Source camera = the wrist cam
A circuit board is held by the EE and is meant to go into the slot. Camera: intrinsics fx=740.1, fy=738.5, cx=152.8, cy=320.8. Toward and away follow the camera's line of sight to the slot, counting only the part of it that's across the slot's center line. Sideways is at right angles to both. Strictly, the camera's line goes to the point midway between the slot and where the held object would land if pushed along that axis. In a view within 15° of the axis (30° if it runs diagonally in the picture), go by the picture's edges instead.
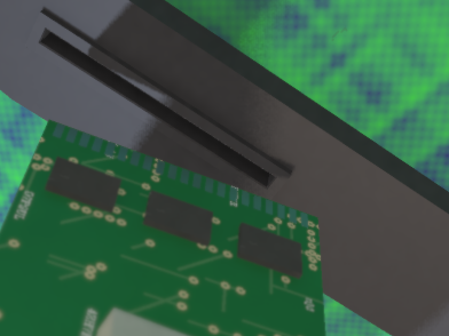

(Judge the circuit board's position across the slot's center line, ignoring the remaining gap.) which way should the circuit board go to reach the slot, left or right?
left
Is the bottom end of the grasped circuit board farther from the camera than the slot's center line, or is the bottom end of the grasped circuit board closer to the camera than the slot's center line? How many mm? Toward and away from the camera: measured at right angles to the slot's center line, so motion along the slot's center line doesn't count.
farther, 0.5 mm
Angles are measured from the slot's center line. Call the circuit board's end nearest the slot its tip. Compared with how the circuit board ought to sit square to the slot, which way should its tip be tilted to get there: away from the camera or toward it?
Away from the camera
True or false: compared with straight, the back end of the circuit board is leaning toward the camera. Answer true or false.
false
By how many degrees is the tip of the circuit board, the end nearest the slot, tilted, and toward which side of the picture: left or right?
7° to the left
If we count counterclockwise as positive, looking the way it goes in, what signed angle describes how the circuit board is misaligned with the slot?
10°
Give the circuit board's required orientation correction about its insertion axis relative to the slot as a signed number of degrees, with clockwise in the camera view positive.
10°
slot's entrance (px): [160, 111]
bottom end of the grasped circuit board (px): [185, 173]
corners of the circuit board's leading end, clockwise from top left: [51, 119], [316, 216], [311, 223], [48, 128]
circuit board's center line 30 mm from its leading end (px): [164, 303]
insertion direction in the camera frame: [0.21, -0.62, 0.76]
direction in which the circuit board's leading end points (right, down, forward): [0.12, -0.69, 0.71]
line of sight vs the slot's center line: 26 degrees
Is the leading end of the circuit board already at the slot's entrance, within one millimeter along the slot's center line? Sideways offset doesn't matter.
no
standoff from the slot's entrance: 14.6 mm
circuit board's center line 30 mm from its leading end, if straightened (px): [142, 285]
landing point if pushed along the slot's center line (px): [200, 133]
